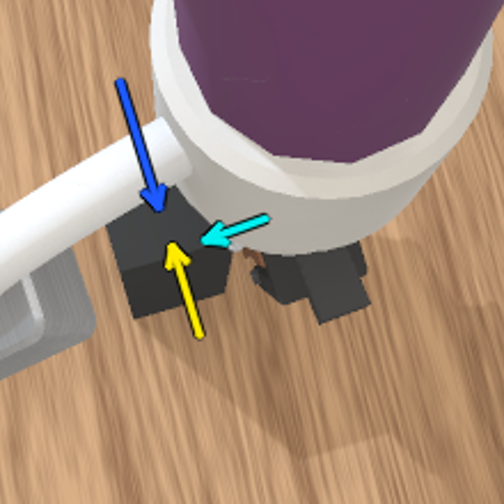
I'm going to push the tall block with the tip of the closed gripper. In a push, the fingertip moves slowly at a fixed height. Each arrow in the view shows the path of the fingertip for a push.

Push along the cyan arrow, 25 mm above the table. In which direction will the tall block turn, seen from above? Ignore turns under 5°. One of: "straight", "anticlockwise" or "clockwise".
straight
